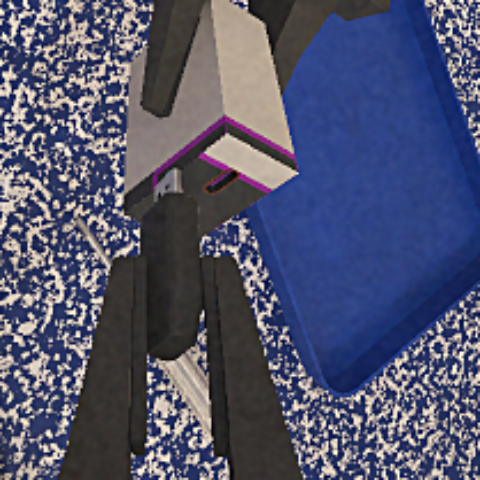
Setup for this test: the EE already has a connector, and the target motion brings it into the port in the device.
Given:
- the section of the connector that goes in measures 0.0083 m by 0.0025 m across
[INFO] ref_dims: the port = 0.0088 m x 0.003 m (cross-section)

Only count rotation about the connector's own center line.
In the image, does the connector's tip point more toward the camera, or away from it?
Away
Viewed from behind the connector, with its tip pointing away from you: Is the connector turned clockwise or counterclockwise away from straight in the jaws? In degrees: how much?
Clockwise, 31°
